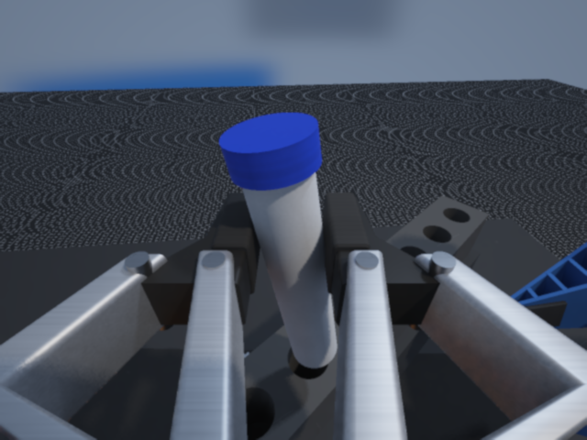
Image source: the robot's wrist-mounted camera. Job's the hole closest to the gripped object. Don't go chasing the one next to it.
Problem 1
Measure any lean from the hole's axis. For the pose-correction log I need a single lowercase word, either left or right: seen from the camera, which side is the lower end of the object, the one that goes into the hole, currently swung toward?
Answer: right

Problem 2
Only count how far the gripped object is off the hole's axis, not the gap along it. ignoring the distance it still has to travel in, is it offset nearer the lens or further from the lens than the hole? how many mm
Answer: nearer the lens, 5 mm

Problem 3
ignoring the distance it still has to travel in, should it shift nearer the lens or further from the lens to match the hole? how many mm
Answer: further from the lens, 5 mm

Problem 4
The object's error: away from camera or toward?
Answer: Toward the camera.

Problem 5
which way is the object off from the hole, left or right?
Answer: right

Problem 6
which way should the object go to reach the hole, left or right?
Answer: left

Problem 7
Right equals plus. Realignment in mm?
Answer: -2 mm
